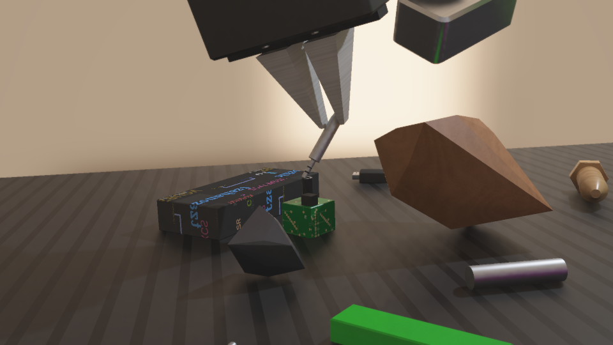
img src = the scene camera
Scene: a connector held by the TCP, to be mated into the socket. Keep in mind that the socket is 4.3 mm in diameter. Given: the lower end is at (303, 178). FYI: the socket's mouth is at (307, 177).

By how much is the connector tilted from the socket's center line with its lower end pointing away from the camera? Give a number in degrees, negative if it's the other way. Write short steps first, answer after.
If it were straight, the connector would be seen about 78° from end-on
It's seen about 94° from end-on
Its tail end leans 94 - 78 = 16° away from the camera, so its lower end points towards the camera
Answer: -16
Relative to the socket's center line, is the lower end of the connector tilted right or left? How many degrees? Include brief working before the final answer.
Lower end at (303, 178)
30 mm back along its center line: (325, 138)
If it were straight, that would be at (302, 132)
The difference has a component of 23.6 px right
At about 1.54 px/mm, that's 23.6 / 1.54 = 15.3 mm
Its tail end leans asin(15.3 / 30) = 31° that way, so its lower end points left
Answer: Left, 31 deg
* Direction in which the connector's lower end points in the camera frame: [-0.48, 0.87, -0.09]
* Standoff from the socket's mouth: 0.8 mm
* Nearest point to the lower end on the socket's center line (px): (307, 176)
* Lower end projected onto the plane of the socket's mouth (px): (303, 179)
